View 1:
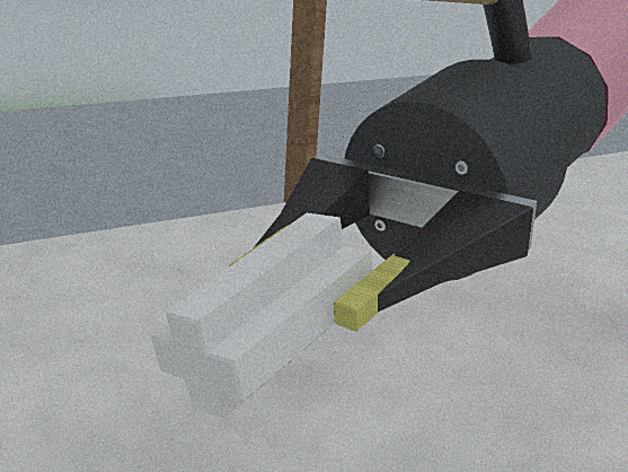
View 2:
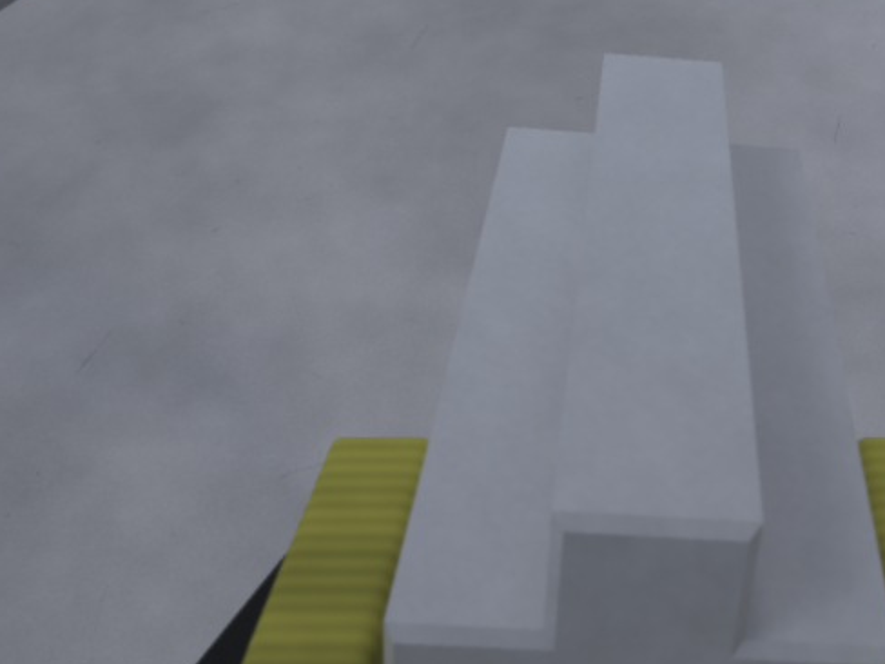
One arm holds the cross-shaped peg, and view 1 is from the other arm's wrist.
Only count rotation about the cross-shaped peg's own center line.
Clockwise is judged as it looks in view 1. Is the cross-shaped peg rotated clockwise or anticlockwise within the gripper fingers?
Anticlockwise

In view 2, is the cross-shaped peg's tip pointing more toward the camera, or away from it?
Away

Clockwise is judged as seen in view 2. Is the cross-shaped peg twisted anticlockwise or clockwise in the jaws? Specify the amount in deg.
6 degrees clockwise

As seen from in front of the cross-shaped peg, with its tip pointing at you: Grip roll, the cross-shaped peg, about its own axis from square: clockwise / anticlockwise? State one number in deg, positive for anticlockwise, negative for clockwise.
6
